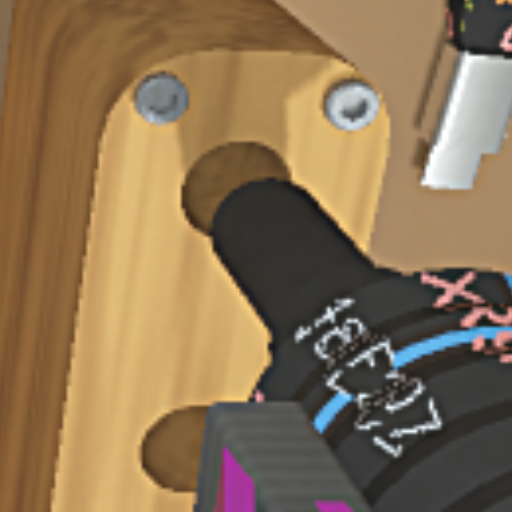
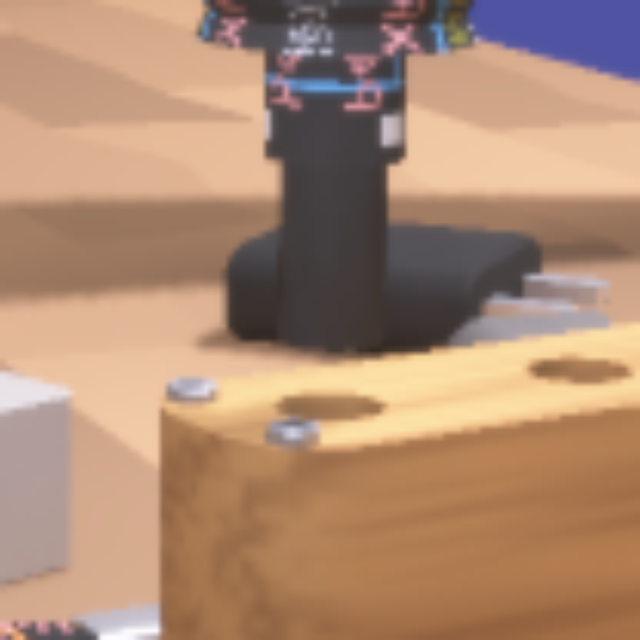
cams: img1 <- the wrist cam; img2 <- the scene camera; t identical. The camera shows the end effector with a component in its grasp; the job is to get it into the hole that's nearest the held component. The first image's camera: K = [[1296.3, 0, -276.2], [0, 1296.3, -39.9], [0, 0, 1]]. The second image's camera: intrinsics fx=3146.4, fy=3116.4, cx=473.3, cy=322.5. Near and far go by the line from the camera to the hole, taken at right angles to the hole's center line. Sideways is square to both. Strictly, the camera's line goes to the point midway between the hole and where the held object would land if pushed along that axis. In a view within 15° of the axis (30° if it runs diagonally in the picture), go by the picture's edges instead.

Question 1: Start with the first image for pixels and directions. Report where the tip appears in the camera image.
(263, 225)
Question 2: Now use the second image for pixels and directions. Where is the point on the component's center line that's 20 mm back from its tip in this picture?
(334, 158)
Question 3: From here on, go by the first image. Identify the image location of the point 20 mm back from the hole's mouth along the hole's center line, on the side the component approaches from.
(315, 291)
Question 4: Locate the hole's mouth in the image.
(236, 191)
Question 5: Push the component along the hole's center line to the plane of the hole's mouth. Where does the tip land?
(236, 191)
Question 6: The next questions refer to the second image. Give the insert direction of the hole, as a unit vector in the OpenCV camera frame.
[-0.03, 0.97, 0.22]
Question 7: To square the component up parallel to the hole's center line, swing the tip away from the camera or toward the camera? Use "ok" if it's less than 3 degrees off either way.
ok
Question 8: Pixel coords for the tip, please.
(331, 340)
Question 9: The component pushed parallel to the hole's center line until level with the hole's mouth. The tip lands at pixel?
(329, 406)
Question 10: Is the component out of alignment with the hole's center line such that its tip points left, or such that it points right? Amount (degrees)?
0 degrees
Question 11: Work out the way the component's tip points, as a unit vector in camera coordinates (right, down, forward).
[-0.03, 0.97, 0.22]
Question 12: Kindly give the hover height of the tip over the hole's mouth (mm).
7.4
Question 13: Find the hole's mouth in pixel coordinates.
(329, 406)
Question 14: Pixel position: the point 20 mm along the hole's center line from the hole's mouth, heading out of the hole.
(333, 226)
